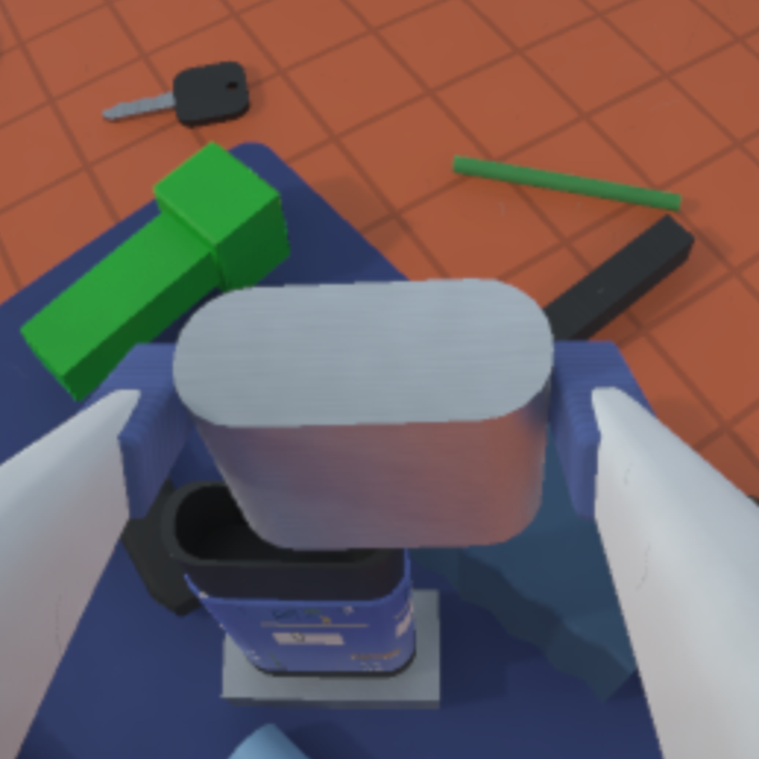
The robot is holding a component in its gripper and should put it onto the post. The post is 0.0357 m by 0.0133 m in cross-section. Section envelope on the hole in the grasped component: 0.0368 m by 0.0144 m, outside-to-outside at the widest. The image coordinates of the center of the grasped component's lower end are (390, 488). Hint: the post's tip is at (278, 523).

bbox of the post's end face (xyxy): [160, 480, 400, 567]
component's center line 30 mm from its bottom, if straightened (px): (379, 383)
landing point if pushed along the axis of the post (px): (394, 526)

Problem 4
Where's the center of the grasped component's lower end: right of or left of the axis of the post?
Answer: right

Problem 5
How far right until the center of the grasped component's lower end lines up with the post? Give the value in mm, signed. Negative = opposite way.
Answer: -16.2

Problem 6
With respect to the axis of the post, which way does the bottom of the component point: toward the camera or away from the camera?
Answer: toward

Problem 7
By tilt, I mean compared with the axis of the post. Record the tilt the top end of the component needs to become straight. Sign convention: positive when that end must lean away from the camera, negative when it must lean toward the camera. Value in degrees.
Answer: -4°

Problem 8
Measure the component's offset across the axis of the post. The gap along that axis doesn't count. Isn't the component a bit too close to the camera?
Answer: Yes

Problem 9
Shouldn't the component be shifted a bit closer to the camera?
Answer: No

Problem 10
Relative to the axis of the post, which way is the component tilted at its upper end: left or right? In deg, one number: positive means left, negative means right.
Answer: 2

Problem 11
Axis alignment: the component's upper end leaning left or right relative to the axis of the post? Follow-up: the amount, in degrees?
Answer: left, 2°
